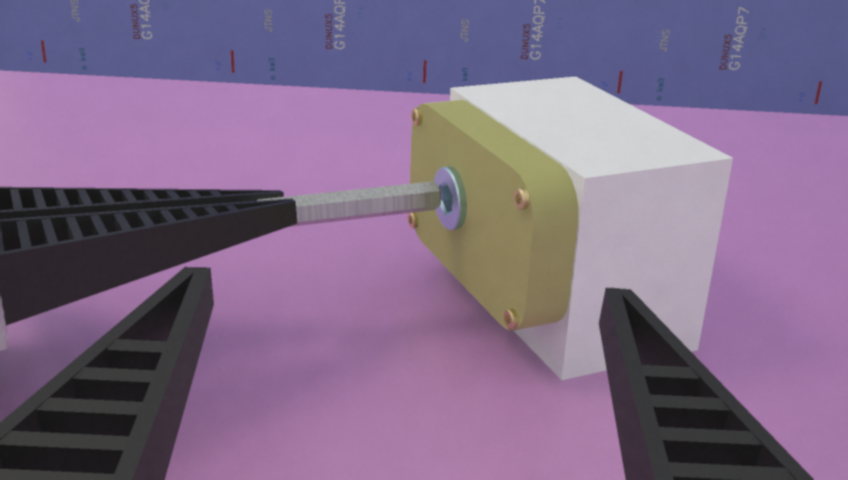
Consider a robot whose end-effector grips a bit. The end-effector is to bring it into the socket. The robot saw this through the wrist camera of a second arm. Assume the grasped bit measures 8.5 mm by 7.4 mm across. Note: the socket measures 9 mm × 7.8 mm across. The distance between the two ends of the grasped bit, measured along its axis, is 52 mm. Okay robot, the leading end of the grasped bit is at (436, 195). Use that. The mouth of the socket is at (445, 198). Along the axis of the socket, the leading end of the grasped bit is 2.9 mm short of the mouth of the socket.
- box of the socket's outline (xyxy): [439, 184, 451, 212]
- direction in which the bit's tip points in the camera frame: [0.93, -0.12, 0.34]
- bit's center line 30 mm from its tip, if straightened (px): (337, 208)
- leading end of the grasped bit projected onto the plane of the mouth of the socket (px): (446, 194)
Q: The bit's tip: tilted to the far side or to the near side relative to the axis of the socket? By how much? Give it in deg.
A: near side, 2°
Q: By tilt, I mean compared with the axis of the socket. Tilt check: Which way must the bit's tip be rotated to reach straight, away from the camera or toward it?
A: The tip must be rotated 2° away from the camera.
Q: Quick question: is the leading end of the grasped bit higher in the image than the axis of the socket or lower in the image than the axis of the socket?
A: higher
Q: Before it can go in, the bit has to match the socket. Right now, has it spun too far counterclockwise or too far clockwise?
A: counterclockwise
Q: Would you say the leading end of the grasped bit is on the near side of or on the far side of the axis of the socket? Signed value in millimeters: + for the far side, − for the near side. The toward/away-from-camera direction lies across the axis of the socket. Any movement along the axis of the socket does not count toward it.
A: -0.8
